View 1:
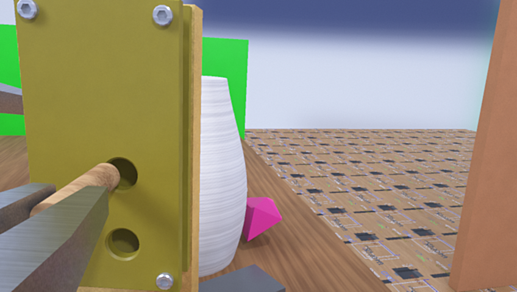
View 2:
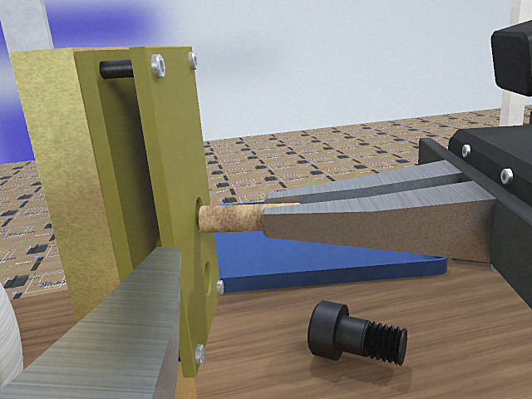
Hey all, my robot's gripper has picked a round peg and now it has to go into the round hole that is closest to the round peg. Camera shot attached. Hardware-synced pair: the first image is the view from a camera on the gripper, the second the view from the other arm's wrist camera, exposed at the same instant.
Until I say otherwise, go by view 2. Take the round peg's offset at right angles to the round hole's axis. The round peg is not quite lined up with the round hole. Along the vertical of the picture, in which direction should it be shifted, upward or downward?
Upward

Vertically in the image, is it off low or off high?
Low

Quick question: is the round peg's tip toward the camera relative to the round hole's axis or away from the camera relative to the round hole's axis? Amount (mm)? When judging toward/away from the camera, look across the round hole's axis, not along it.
Toward, 4 mm

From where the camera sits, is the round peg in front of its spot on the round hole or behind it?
in front

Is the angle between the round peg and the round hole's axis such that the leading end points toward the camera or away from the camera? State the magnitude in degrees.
0°
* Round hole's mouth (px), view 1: [120, 175]
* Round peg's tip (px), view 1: [106, 176]
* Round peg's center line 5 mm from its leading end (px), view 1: [100, 180]
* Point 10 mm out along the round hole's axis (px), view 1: [109, 184]
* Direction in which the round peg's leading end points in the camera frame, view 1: [0.03, -0.24, 0.97]
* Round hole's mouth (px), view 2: [199, 214]
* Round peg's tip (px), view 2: [201, 219]
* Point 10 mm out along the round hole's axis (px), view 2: [225, 213]
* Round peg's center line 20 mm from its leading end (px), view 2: [254, 217]
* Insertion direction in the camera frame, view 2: [-1.00, 0.05, 0.07]
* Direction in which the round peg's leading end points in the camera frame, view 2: [-1.00, 0.03, 0.06]
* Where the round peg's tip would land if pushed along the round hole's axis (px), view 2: [197, 219]
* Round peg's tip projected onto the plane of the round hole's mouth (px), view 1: [108, 174]
